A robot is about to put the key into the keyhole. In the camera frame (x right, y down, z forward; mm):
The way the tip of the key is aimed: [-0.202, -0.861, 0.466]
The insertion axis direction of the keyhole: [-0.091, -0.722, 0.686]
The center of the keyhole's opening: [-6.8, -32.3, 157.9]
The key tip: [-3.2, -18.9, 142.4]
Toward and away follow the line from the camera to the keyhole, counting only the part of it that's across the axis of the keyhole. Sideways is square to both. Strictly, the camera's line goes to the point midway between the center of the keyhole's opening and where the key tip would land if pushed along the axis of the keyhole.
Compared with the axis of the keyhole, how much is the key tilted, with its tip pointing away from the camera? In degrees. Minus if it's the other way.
-15
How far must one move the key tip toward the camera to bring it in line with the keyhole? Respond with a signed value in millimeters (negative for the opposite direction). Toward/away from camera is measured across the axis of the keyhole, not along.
-2
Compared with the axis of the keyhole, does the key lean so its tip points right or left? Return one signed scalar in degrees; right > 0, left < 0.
-6
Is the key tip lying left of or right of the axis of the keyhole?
right
